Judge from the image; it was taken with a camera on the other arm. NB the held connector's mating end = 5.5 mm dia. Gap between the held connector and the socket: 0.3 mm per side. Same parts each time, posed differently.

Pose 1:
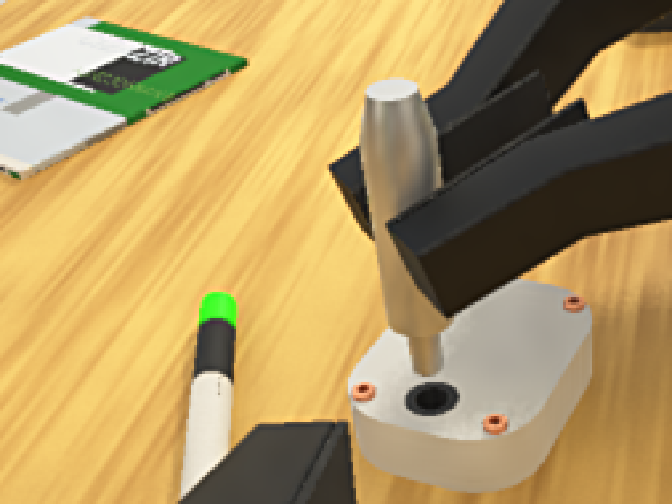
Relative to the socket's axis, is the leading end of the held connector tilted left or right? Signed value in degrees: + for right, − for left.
0
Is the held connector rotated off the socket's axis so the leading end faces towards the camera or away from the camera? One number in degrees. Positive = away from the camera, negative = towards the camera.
0
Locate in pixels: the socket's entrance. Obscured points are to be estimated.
[431, 398]

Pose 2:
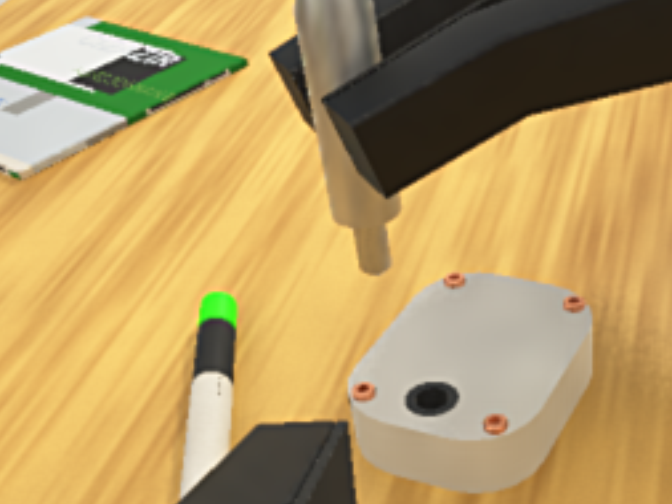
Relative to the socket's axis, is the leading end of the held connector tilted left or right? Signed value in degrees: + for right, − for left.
0
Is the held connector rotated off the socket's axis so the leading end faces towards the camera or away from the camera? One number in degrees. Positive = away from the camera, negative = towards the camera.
-1
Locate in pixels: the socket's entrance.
[431, 398]

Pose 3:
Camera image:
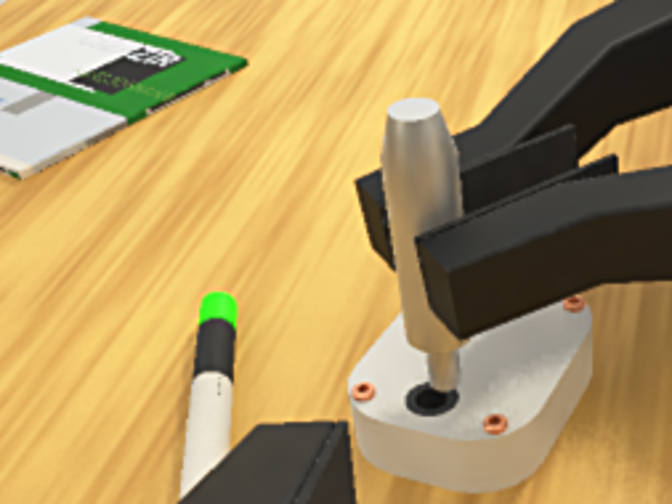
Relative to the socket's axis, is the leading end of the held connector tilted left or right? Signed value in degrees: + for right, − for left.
0
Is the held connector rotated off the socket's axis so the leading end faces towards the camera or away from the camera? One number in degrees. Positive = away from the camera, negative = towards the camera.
0
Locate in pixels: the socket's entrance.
[431, 398]

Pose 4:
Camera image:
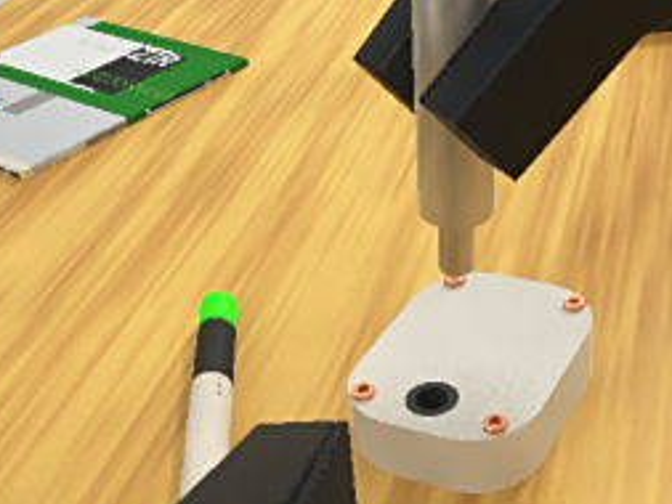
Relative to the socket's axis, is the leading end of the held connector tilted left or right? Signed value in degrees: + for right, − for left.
-4
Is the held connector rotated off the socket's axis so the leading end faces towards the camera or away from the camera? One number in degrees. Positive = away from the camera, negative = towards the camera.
2
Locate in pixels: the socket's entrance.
[431, 398]

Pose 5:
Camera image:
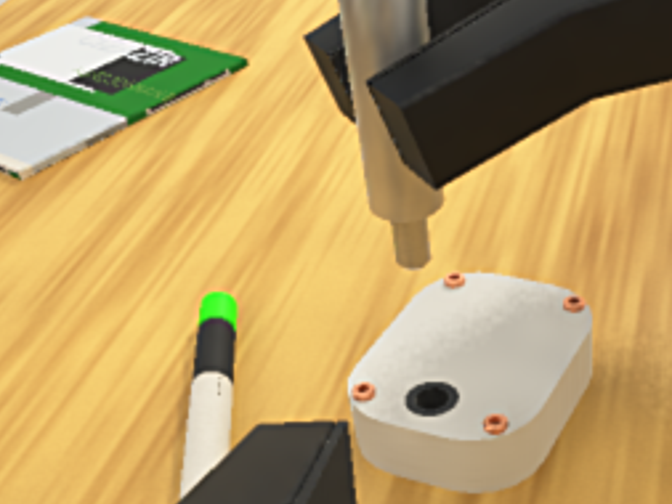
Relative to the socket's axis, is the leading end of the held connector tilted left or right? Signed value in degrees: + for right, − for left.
0
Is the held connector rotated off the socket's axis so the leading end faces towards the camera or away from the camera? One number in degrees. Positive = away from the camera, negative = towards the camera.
2
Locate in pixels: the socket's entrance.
[431, 398]

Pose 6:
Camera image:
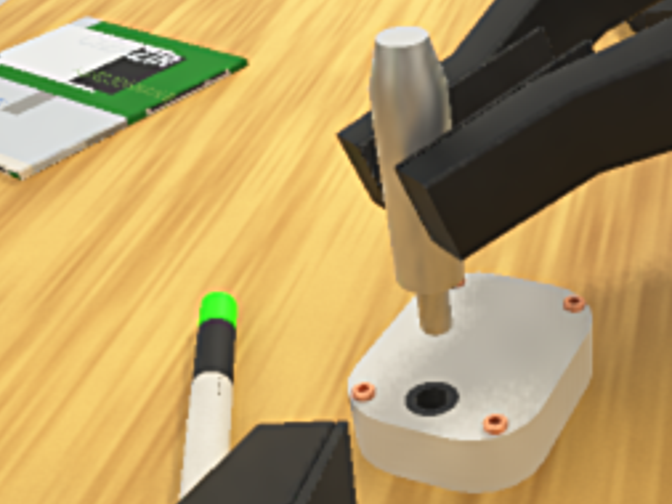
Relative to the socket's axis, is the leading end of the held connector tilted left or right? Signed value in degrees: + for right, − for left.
0
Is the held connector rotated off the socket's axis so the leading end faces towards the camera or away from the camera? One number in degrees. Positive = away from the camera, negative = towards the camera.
0
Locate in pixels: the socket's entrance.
[431, 398]

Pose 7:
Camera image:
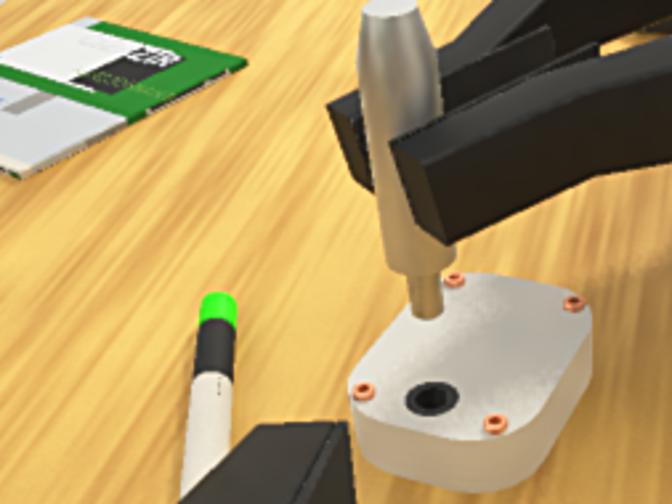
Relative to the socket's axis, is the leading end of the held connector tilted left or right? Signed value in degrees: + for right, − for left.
0
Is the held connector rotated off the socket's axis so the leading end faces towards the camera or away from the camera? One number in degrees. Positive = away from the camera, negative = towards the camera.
0
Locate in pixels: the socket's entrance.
[431, 398]

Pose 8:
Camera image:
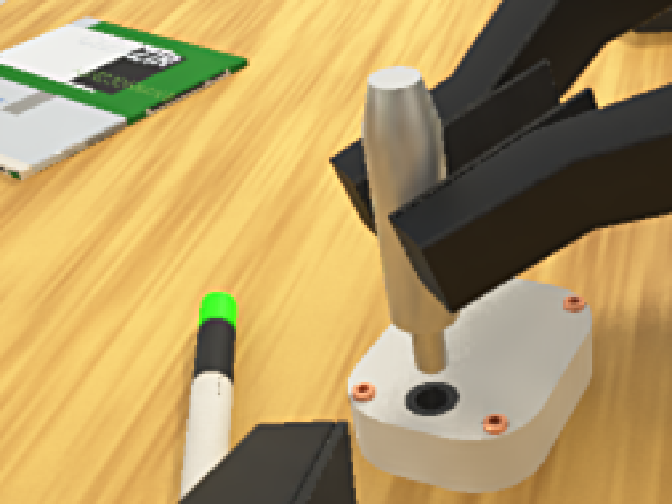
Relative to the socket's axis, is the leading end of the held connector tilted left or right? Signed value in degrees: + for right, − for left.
0
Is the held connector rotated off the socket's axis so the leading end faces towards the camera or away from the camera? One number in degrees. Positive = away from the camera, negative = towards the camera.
0
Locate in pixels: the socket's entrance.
[431, 398]
